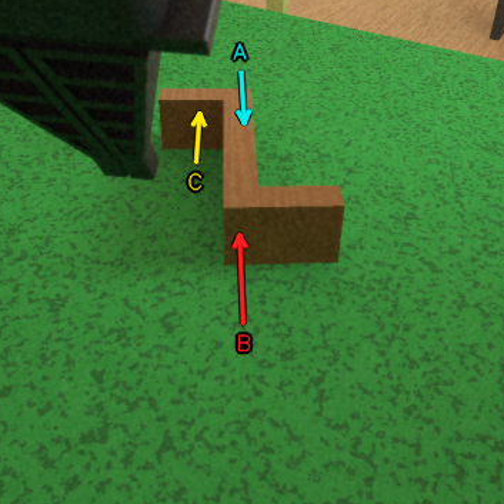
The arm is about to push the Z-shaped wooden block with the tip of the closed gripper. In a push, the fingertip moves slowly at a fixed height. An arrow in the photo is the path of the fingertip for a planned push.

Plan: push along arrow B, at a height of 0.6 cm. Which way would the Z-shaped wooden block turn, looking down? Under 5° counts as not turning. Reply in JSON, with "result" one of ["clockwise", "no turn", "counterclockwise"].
{"result": "no turn"}
